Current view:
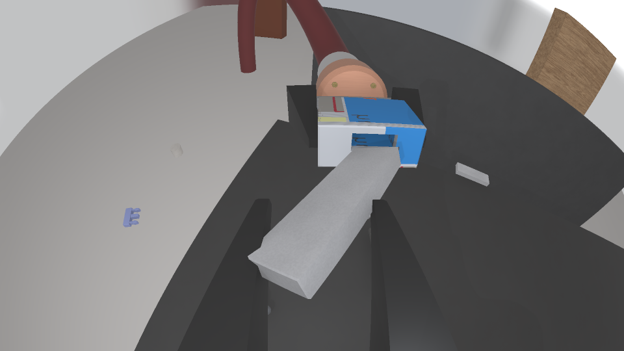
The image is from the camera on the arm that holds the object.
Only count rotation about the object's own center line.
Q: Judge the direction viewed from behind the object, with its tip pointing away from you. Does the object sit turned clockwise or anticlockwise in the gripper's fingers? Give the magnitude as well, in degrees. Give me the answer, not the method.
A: Anticlockwise, 20.7°
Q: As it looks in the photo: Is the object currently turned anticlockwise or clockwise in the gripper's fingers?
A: Anticlockwise
